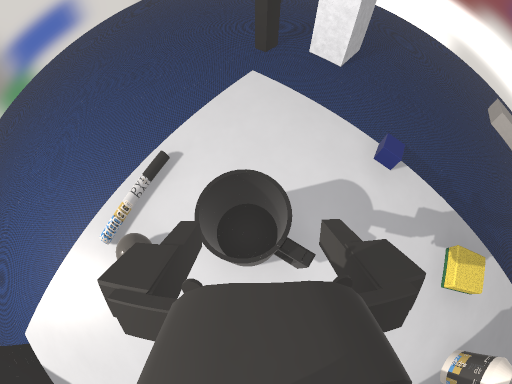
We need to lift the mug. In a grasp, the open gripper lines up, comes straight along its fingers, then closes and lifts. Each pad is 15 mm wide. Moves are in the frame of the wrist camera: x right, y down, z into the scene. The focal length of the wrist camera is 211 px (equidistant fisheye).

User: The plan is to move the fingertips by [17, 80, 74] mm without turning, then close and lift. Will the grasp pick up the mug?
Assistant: No.

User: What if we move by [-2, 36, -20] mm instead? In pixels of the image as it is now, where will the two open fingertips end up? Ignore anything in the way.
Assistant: [192, 309] and [323, 308]

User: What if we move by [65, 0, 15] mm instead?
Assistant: [312, 228] and [396, 222]
